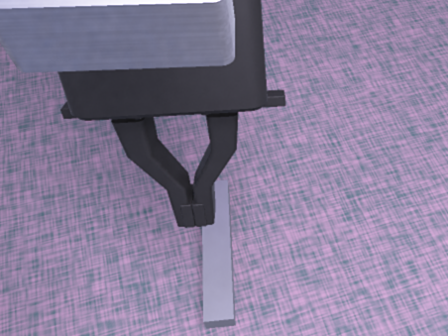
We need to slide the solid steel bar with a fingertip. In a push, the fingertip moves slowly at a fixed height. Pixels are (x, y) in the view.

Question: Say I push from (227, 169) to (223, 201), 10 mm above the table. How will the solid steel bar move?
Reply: It slides along with almost no turn.

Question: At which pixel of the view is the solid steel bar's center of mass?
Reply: (217, 249)

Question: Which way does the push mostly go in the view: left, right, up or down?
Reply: down
